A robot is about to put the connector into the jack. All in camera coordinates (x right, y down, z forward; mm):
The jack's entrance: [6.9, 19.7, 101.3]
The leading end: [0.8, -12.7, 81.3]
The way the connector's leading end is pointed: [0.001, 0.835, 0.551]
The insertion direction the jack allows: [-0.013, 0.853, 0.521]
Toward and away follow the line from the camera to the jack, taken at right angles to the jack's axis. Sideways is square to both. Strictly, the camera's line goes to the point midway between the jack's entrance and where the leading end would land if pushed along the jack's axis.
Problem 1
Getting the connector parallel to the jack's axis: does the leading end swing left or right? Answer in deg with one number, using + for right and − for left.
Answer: -1
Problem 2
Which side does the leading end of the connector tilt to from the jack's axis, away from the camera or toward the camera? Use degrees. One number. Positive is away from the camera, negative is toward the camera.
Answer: 2
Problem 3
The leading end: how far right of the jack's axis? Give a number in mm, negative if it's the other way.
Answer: -7
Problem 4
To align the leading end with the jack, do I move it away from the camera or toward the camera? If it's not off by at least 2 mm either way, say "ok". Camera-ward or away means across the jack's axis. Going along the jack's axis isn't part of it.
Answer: ok
